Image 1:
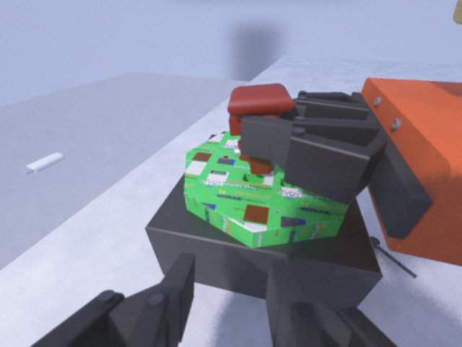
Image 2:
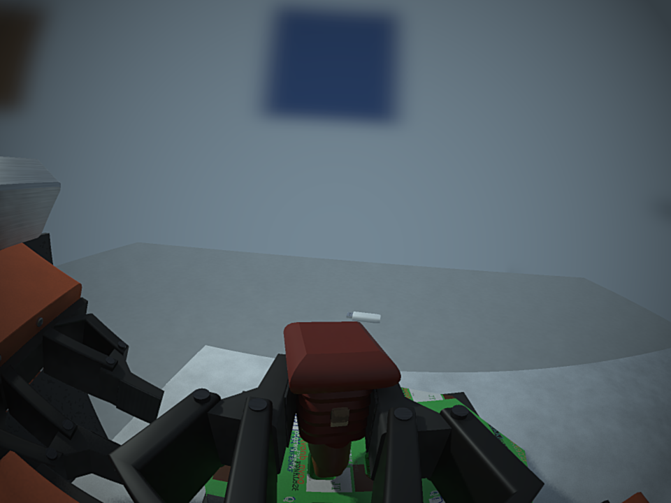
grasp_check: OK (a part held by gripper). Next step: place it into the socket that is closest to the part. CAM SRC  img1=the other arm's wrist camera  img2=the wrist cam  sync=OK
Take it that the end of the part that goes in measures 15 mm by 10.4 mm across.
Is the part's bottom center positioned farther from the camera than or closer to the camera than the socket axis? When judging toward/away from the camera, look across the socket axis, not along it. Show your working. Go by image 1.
Image 1: bottom at (260, 170), socket at (253, 177)
Image 2: bottom at (326, 464), socket at (323, 464)
Let g be the gap along the axis, d the offset away from image 1's camera, and s the offset to the right in image 1
s ≈ 4.5 mm
In image 1 it looks 5.4 mm out along the axis: 0.8 g + 0.6 d - 0.01 s = 5.4
In image 2 it looks 1.3 mm across the axis (right is positive): 0.99 d + 0.14 s = 1.3
Solving: g = 6.3 mm, d = 0.7 mm
=> Farther
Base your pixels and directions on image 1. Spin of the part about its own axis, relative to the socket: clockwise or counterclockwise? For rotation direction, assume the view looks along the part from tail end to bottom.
Counterclockwise
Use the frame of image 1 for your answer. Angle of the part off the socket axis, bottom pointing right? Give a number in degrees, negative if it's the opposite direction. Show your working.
Bottom at (260, 170)
50 mm back along its center line: (259, 99)
If it were straight, that would be at (267, 99)
The difference has a component of 8.1 px left
At about 1.73 px/mm, that's 8.1 / 1.73 = 4.7 mm
Its tail end leans asin(4.7 / 50) = 5° that way, so its bottom points right
=> 5
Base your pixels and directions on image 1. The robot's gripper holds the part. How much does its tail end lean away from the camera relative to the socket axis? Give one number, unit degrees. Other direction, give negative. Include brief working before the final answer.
If it were straight, the part would be seen about 55° from end-on
It's seen about 56° from end-on
Its tail end leans 56 - 55 = 1° farther from the camera, so its bottom points closer to the camera
=> 1
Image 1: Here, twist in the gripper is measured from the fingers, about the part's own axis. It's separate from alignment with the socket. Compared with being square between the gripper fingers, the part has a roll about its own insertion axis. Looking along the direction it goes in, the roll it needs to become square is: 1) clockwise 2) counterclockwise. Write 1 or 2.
1
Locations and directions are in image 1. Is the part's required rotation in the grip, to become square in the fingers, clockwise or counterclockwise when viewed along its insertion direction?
Clockwise
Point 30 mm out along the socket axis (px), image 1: (256, 141)
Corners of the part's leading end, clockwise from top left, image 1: (250, 167), (270, 166), (271, 174), (250, 174)
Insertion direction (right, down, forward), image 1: [0.00, 0.80, 0.60]
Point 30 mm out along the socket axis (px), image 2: (326, 415)
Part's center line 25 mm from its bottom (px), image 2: (329, 417)
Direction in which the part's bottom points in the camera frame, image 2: [-0.06, 0.99, 0.11]
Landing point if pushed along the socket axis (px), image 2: (325, 472)
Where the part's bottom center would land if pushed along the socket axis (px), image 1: (259, 177)
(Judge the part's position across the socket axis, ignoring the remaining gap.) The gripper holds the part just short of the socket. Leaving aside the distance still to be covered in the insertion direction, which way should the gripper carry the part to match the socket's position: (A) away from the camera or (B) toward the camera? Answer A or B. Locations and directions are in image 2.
A
